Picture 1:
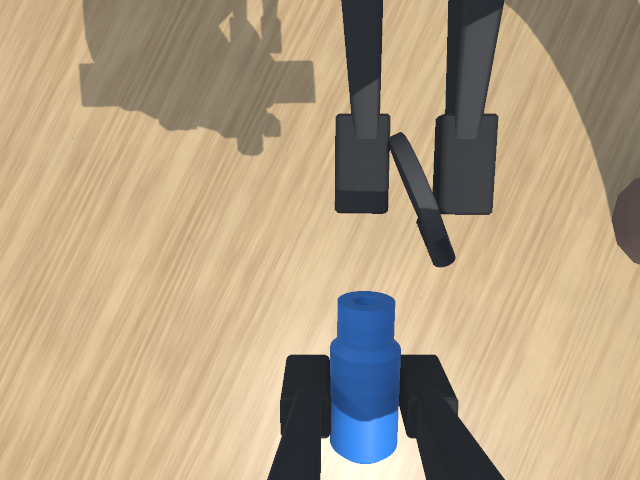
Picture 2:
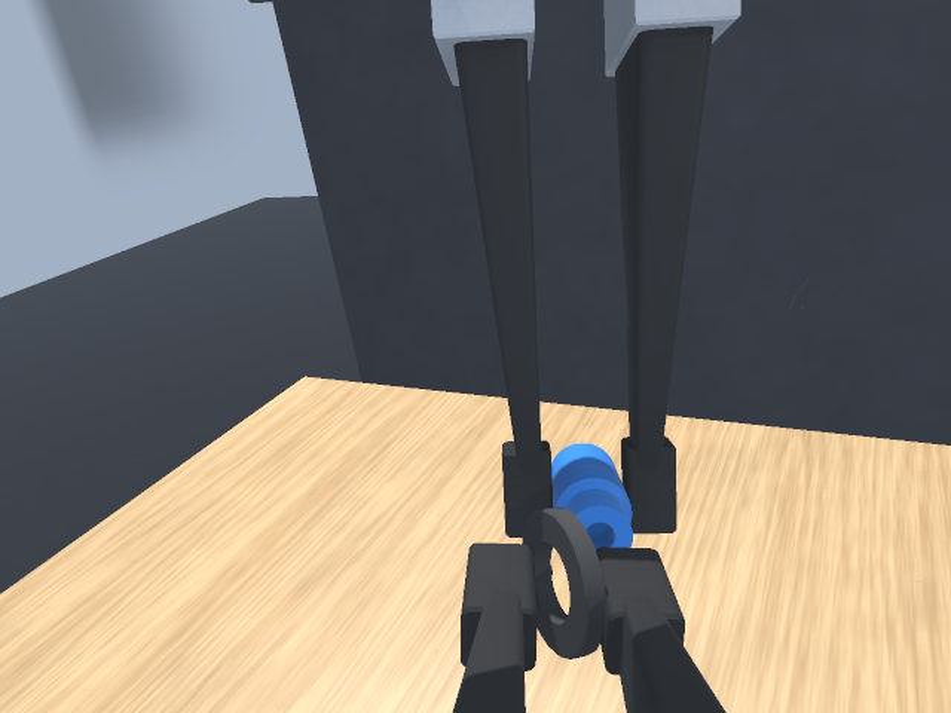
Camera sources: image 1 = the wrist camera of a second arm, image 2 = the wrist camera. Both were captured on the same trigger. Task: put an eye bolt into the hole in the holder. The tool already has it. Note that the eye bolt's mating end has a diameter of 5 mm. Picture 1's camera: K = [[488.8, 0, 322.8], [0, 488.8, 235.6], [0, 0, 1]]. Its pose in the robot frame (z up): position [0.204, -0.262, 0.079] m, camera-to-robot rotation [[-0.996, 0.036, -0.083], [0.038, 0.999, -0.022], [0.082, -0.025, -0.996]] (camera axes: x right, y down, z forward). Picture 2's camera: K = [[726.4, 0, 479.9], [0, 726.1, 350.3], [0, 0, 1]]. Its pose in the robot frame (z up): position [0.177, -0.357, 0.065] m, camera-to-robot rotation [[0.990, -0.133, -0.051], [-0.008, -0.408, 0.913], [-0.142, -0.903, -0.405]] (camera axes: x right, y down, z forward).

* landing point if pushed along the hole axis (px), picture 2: [511, 540]
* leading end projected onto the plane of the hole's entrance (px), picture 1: [442, 300]
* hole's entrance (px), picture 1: [366, 300]
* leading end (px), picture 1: [444, 260]
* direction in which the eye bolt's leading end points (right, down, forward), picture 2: [-0.36, 0.12, 0.93]
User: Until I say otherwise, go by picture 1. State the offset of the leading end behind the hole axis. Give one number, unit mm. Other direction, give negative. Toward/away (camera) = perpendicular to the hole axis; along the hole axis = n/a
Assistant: +2.9
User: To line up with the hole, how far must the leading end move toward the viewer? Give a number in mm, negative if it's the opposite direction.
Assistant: +2.9
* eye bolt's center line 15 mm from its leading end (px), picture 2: [551, 577]
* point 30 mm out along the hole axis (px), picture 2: [624, 628]
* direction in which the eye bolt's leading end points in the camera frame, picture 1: [0.41, 0.80, 0.45]
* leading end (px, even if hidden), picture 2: [511, 562]
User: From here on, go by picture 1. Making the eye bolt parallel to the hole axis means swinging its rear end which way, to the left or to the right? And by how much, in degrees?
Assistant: 21 degrees right
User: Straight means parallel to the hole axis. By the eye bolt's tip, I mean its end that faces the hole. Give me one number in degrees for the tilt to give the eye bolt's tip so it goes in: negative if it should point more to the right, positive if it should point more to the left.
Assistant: +21°
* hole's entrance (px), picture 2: [599, 537]
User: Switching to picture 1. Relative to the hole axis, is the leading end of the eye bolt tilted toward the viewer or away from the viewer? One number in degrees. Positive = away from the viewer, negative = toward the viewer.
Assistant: +20
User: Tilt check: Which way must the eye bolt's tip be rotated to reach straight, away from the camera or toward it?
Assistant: The tip must be rotated 20° toward the camera.
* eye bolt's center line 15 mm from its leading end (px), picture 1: [421, 200]
